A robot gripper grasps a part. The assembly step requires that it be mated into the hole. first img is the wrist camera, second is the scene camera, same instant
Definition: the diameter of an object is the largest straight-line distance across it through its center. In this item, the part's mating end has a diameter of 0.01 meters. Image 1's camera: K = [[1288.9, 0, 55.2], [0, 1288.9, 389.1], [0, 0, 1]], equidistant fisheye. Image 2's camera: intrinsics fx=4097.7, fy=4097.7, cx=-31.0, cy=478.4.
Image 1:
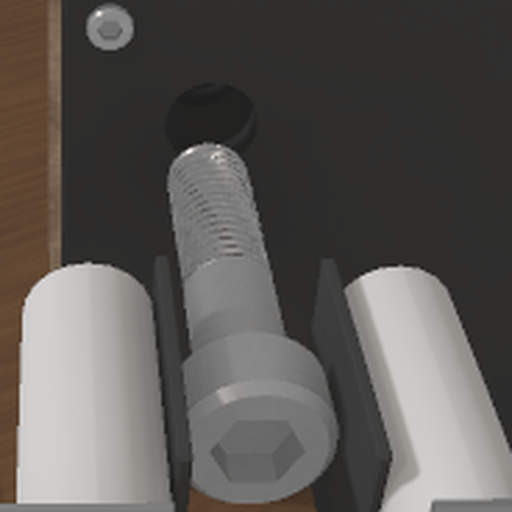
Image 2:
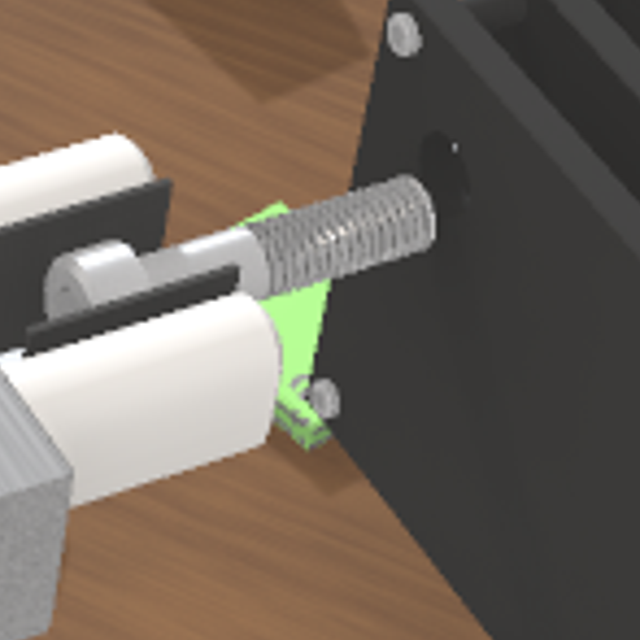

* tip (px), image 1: (207, 176)
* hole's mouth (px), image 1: (211, 124)
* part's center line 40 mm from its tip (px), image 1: (245, 383)
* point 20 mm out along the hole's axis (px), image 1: (230, 210)
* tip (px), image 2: (416, 212)
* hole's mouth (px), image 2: (444, 174)
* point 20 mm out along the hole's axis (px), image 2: (308, 216)
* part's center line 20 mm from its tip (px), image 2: (280, 254)
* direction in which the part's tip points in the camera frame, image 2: [0.88, -0.28, 0.38]
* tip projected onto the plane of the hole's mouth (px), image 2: (434, 206)
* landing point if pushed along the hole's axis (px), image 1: (205, 165)
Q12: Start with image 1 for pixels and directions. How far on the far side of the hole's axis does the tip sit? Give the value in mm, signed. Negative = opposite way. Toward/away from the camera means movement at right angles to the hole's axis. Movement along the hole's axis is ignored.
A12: 5.5
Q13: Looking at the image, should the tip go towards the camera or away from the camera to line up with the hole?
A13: towards
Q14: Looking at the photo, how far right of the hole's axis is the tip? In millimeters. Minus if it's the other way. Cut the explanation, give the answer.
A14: -1.8
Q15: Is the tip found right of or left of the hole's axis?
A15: left
